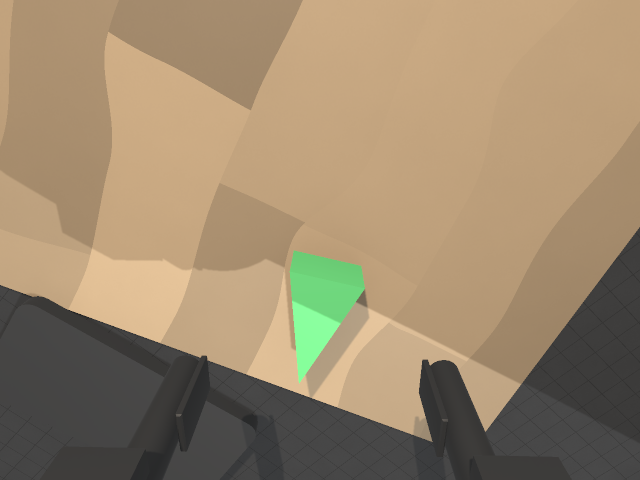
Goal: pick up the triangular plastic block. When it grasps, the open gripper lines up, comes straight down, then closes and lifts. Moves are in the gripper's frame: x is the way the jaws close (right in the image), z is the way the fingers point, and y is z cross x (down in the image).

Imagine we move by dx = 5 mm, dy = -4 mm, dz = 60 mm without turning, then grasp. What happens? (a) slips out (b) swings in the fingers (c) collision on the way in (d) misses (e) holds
e

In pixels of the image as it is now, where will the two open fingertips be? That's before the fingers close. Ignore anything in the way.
(249, 287) and (407, 290)

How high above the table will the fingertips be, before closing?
11 mm

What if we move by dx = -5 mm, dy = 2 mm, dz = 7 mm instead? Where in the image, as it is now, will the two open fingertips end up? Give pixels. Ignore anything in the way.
(201, 362) and (403, 366)

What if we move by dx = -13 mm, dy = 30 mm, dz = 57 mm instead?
(216, 347) and (367, 349)
